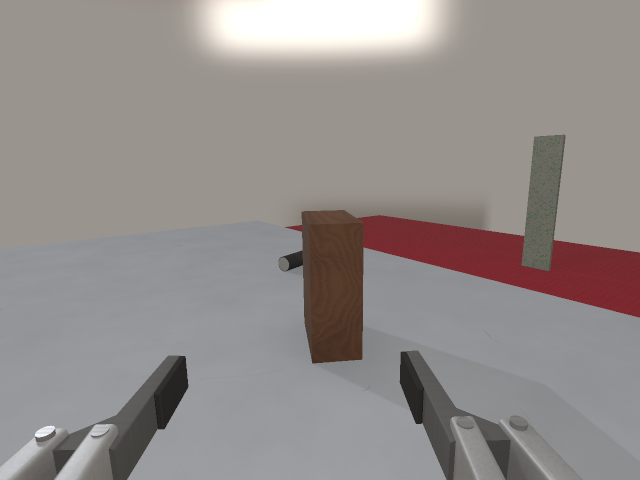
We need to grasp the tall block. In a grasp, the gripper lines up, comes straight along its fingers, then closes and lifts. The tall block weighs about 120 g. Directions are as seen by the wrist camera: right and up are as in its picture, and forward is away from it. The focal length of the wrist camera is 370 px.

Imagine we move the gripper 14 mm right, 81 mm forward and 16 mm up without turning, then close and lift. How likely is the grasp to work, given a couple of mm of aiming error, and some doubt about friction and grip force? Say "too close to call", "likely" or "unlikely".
unlikely

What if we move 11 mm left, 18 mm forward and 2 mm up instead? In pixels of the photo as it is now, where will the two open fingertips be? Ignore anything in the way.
[178, 353] and [368, 349]

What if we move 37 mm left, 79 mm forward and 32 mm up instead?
[174, 274] and [312, 271]

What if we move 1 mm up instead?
[187, 368] and [399, 364]

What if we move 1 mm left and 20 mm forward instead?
[201, 356] and [389, 352]
